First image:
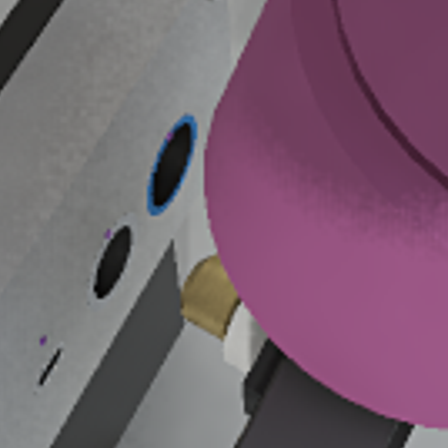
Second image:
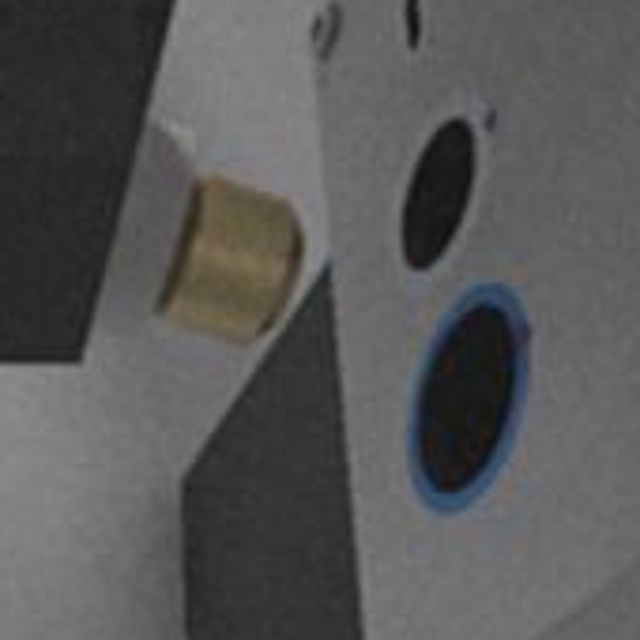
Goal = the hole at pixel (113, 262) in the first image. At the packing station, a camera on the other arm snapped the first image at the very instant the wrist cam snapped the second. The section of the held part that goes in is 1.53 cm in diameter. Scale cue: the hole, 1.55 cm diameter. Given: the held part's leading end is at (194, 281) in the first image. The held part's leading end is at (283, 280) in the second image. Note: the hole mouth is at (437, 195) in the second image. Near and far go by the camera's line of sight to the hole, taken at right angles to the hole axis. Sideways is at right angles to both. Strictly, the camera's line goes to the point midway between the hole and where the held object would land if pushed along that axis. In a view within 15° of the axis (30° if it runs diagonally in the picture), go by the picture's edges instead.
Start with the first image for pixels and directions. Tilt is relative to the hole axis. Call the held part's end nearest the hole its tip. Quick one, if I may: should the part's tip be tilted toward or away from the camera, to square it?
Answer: Toward
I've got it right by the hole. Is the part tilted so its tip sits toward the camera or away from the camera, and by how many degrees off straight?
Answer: Tip away from the camera, 3°
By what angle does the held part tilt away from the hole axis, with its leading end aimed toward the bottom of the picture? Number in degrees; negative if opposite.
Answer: -7
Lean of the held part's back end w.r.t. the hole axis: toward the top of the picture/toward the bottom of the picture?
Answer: Down
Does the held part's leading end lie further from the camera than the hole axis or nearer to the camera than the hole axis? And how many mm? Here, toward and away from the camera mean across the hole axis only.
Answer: Further, 11.2 mm
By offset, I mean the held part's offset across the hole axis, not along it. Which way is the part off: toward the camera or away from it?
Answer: Away from the camera, 11.2 mm.
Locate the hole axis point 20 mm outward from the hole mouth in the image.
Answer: (204, 299)
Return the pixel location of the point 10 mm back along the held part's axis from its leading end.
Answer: (236, 304)
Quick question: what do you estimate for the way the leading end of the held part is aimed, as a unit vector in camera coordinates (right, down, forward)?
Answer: [-0.82, -0.43, 0.37]
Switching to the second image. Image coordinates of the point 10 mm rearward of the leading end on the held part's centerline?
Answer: (193, 250)
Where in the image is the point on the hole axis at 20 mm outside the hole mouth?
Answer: (258, 152)
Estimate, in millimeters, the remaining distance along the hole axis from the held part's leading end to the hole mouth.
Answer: 13.7 mm
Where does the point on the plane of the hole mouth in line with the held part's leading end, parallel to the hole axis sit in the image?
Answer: (401, 305)
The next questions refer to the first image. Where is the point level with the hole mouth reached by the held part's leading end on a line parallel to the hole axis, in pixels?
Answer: (134, 257)
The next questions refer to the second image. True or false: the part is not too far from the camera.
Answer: False
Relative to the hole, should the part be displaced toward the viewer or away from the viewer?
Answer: Toward the viewer
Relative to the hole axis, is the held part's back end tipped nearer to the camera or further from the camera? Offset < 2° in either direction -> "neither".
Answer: Further
